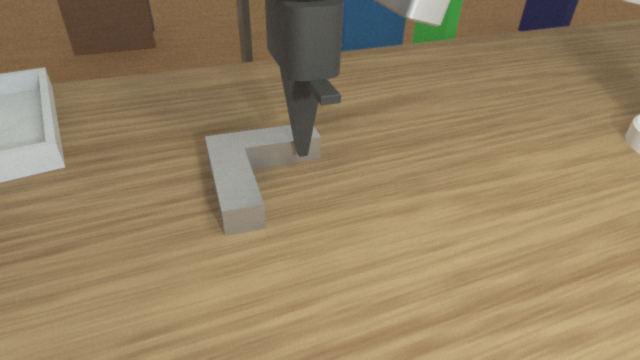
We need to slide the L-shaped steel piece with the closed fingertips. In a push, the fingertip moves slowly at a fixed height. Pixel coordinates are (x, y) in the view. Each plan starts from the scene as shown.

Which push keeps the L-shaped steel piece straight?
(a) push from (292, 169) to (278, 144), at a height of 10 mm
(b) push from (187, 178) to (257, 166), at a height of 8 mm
(b)
